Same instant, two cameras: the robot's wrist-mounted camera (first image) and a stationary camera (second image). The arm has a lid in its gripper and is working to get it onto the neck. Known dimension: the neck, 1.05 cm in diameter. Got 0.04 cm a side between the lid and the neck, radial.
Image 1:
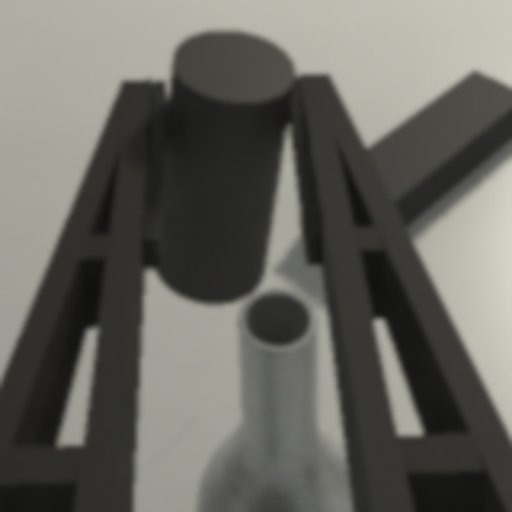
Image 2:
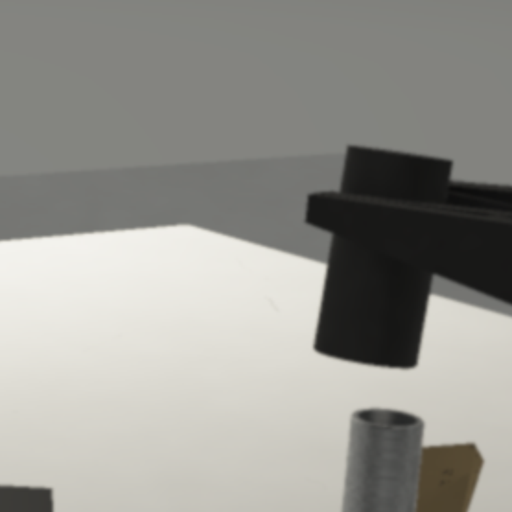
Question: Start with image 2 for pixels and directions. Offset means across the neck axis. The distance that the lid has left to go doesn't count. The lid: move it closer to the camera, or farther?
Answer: Farther
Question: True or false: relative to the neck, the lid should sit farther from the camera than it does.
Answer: True
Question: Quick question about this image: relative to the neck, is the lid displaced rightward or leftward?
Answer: It's displaced leftward.
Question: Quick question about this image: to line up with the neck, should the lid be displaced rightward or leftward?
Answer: It should be displaced rightward.
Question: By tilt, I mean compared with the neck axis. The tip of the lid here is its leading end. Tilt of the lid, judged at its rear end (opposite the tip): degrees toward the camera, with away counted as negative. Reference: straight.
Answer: -7°
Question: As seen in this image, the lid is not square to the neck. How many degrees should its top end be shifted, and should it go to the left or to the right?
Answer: 4 degrees, to the left
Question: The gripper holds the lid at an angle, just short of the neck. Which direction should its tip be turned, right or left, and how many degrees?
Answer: Right, 4 degrees
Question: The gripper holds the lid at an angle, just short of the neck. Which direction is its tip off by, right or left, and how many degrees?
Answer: Left, 4 degrees
